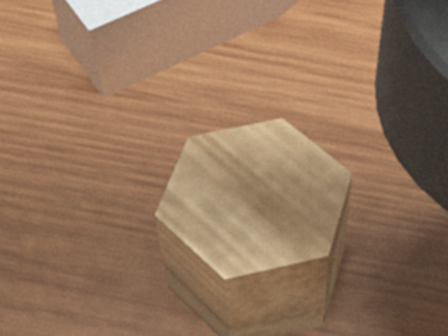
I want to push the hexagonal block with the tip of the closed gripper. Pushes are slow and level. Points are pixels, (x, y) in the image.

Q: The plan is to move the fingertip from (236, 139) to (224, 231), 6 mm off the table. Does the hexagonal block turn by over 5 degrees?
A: Yes.
